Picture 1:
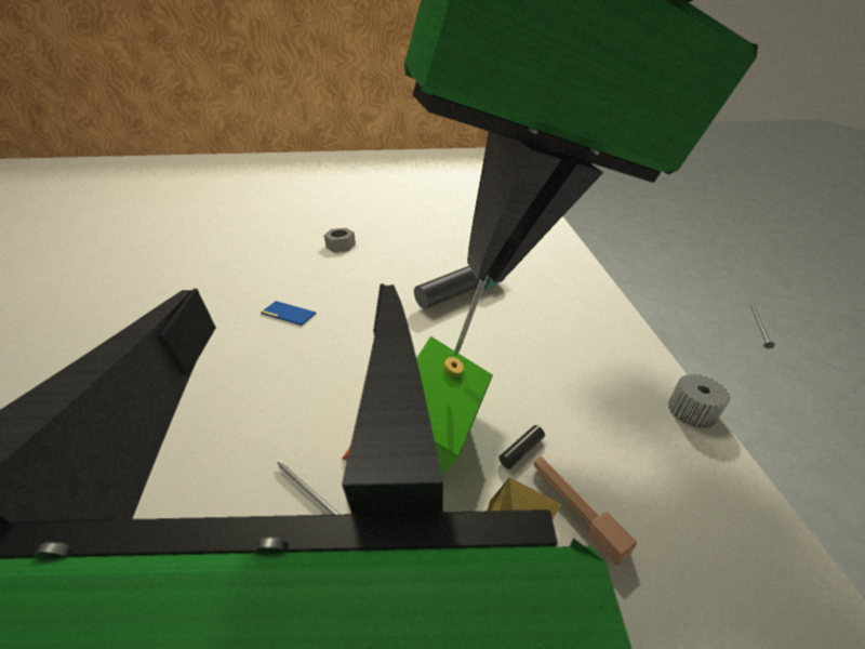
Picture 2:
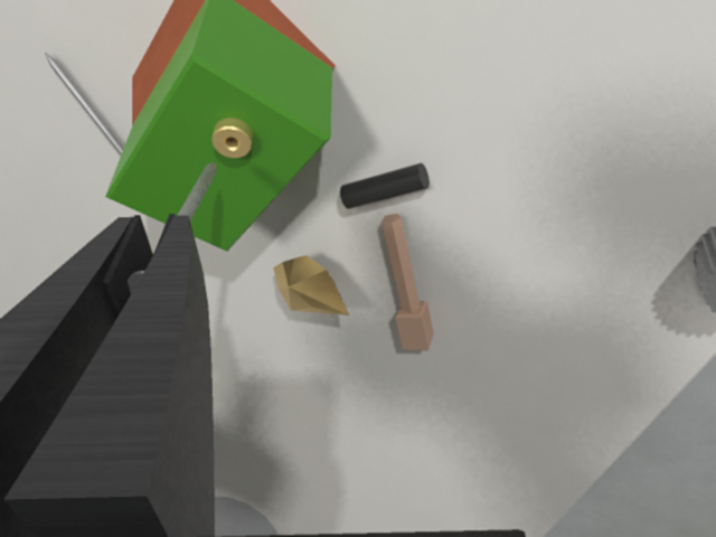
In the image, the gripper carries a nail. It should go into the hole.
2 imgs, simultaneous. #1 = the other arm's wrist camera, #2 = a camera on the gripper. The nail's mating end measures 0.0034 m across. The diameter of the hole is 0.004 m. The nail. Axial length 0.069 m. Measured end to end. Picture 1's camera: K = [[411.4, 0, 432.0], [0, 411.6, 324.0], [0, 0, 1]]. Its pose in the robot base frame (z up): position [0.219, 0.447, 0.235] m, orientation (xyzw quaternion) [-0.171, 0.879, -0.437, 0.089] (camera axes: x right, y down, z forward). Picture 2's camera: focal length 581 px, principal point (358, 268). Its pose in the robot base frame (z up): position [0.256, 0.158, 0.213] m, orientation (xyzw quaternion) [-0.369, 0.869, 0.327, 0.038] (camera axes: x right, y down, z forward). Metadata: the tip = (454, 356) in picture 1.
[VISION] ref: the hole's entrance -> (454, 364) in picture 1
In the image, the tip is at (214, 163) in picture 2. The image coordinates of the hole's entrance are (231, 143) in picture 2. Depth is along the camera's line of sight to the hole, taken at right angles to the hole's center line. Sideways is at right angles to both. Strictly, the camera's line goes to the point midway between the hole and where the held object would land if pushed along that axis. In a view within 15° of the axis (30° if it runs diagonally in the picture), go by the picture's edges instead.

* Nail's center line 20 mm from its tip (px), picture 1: (465, 328)
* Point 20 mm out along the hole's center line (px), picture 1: (468, 345)
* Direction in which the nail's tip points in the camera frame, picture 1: [-0.28, 0.85, 0.45]
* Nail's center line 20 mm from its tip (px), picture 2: (199, 190)
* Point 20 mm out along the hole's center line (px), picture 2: (223, 187)
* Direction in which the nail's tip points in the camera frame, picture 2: [-0.01, -0.52, 0.85]
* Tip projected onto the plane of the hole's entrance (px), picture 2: (218, 144)
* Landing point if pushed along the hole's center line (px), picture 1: (449, 365)
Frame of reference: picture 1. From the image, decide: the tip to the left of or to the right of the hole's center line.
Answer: Left
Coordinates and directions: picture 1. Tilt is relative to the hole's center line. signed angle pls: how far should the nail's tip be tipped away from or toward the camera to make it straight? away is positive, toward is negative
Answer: +14°
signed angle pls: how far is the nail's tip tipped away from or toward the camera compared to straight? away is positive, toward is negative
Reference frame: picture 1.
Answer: -14°
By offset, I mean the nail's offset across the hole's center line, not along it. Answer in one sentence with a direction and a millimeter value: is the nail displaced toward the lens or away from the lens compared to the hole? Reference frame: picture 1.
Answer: It is displaced 3.1 mm toward the lens.
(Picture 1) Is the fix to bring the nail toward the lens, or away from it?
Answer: Away from the lens, 3.1 mm.
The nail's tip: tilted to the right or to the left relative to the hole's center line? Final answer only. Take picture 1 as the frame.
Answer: Right
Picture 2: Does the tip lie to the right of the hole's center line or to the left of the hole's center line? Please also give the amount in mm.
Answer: 3.8 mm left
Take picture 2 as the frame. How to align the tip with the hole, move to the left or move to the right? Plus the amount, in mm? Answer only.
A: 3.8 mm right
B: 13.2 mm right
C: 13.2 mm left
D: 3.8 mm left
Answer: A
